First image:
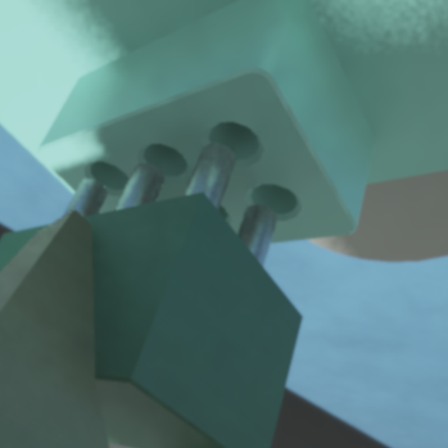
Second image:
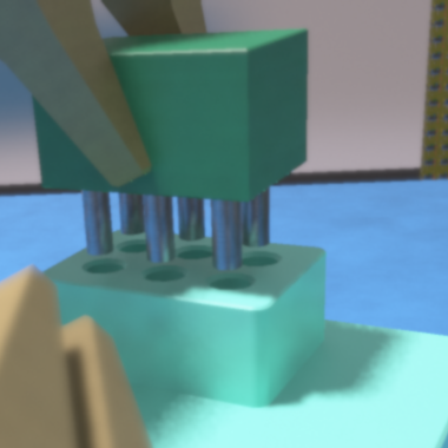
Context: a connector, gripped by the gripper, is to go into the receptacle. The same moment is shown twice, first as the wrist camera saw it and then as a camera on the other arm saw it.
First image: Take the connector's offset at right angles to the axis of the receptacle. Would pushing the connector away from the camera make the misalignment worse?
No
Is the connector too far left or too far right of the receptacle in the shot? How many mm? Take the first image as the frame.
Left, 1.2 mm
